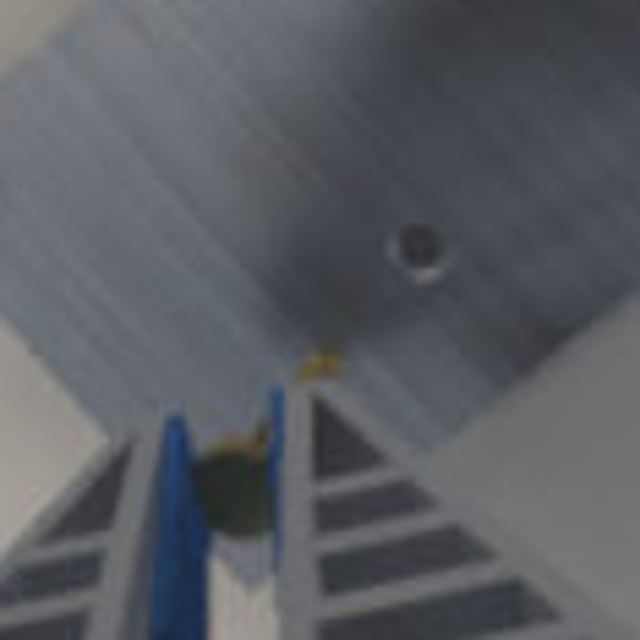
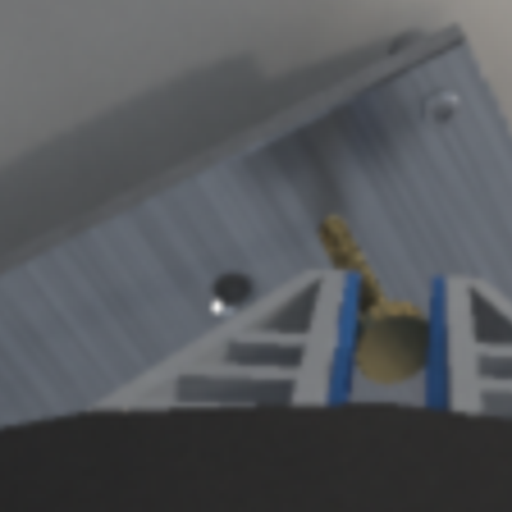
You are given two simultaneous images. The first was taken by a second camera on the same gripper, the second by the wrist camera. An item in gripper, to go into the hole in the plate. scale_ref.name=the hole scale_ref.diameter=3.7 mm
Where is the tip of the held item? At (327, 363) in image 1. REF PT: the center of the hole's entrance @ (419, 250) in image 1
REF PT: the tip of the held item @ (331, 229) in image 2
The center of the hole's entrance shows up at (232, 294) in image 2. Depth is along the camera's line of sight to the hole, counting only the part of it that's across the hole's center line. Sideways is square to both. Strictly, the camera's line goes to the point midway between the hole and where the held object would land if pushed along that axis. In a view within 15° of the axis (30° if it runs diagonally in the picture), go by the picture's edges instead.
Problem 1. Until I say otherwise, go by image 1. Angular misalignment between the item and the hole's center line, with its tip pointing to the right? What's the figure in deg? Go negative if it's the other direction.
+4
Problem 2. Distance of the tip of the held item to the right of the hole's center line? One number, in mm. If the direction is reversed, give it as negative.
-2.4
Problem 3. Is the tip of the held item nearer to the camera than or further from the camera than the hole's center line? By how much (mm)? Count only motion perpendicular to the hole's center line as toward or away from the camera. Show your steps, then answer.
Image 1: tip at (327, 363), hole at (419, 250)
Image 2: tip at (331, 229), hole at (232, 294)
Let g be the gap along the axis, d the offset away from image 1's camera, and s the offset to the right in image 1
s ≈ -2.4 mm
In image 1 it looks 11.6 mm out along the axis: 0.34 g + 0.94 d + 0.02 s = 11.6
In image 2 it looks -4.6 mm out along the axis: 0.55 g - 0.57 d - 0.62 s = -4.6
Solving: g = 1.3 mm, d = 11.9 mm
So: 11.9 mm further
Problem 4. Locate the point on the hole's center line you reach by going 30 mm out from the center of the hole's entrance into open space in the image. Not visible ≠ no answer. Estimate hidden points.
(350, 394)
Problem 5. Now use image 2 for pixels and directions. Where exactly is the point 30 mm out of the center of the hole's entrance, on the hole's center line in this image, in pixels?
(262, 491)
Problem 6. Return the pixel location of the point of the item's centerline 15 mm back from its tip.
(372, 306)
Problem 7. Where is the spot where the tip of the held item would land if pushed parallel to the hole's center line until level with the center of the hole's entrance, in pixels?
(329, 222)
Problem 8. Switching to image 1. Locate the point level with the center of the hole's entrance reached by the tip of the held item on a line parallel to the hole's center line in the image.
(330, 358)
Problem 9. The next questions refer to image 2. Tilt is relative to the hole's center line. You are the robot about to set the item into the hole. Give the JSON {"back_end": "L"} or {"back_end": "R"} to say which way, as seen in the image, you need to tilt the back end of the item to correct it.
{"back_end": "L"}
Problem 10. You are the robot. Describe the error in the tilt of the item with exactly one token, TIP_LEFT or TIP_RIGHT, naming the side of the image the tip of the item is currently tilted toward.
TIP_LEFT
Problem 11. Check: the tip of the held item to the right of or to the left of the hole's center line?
right
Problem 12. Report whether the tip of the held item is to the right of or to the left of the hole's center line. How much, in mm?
10.8 mm right
